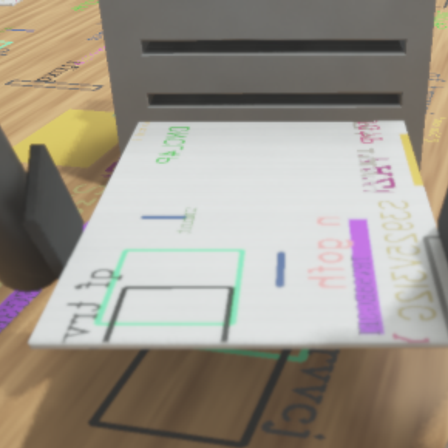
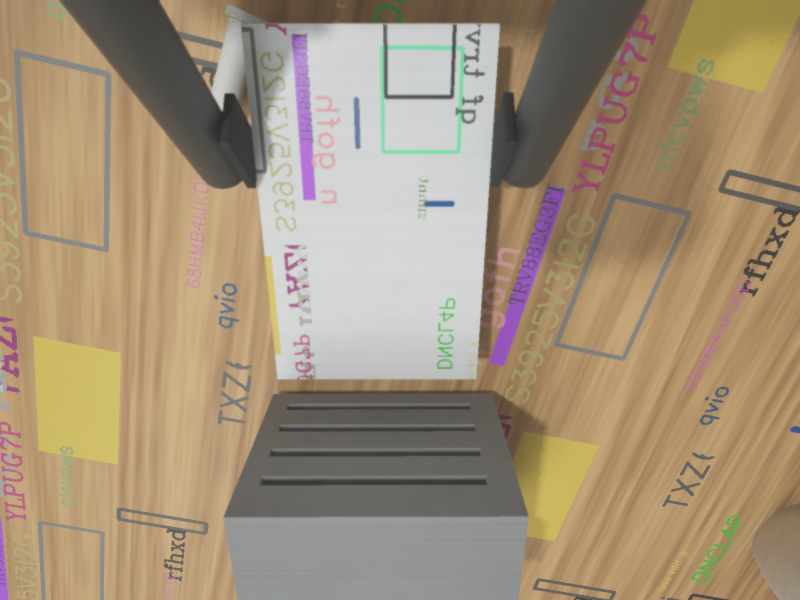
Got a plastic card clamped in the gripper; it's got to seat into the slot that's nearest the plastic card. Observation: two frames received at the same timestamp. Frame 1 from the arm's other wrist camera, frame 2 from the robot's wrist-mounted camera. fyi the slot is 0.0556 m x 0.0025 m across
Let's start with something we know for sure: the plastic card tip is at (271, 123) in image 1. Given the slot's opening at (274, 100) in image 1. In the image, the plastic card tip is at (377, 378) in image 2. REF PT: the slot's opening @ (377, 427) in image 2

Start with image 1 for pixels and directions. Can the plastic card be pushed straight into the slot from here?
Yes. It's lined up and straight, so guide it straight in.
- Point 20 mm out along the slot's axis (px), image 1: (272, 129)
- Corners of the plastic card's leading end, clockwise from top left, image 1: (146, 121), (396, 121), (396, 125), (146, 126)
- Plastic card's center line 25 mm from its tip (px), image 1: (267, 167)
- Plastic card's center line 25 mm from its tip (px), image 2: (375, 293)
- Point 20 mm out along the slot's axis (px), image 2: (375, 366)
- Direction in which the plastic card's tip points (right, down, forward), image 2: [0.00, 0.92, 0.38]
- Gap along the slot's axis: 16.1 mm
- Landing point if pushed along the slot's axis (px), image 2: (378, 427)
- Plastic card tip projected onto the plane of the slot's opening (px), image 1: (273, 100)
